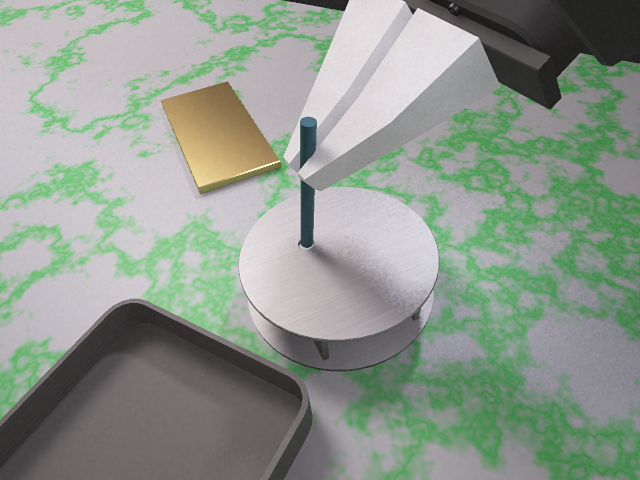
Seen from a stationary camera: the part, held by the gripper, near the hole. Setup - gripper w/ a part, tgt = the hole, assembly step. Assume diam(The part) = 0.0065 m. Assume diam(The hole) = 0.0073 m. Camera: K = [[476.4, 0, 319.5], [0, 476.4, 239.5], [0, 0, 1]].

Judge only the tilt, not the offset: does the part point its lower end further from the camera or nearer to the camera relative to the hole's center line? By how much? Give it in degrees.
3° further
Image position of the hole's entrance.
[306, 243]
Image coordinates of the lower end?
[306, 242]
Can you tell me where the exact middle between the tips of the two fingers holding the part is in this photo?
[300, 176]
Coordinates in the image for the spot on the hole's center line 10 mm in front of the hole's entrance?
[304, 230]
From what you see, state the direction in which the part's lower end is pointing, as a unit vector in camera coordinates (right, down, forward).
[-0.03, 0.64, 0.77]
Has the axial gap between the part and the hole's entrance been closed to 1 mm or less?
Yes
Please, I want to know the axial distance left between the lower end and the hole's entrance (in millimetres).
0.5
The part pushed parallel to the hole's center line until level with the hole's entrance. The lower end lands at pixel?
[306, 243]
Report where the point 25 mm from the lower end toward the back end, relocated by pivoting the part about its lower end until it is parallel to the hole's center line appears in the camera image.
[302, 206]
